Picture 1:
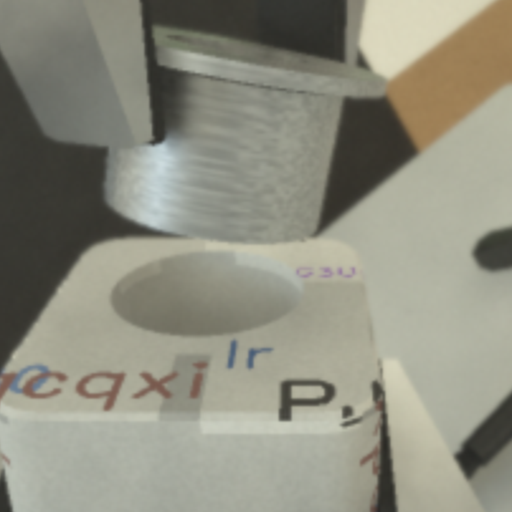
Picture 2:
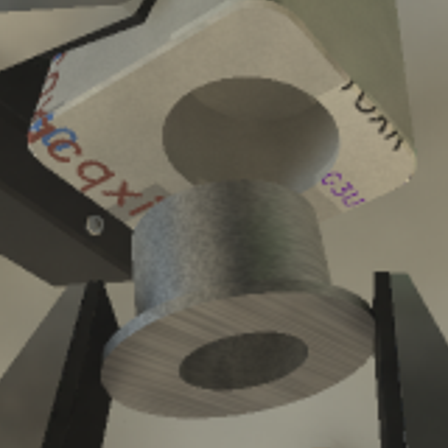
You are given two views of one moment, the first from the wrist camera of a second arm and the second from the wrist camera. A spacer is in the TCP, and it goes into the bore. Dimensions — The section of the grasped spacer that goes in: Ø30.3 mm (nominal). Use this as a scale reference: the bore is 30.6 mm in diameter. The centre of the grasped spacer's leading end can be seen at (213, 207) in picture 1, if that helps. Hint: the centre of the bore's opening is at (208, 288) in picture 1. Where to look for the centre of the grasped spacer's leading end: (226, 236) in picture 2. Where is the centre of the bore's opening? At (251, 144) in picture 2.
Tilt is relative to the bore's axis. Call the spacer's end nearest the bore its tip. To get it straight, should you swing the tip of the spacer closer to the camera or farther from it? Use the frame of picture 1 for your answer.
farther
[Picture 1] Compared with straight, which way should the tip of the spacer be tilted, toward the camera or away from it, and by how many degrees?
Away from the camera, 3°
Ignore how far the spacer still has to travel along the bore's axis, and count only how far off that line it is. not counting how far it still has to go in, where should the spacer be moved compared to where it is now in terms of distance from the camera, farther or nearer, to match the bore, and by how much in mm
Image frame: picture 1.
farther, 6.2 mm
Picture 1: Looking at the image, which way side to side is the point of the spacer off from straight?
Left
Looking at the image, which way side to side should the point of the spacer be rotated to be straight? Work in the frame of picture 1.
Right
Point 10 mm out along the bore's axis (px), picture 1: (205, 230)
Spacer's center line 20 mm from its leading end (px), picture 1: (235, 66)
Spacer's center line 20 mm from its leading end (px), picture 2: (242, 347)
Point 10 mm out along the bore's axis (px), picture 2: (249, 187)
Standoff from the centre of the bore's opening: 0.0160 m
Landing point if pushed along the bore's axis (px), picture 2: (232, 165)
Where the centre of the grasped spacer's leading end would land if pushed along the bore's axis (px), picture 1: (218, 305)
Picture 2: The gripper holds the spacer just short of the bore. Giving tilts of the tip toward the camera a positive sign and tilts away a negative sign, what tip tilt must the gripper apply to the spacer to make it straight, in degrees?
-5°
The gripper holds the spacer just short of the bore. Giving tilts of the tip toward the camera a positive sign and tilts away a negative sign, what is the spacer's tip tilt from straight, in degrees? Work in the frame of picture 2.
+5°
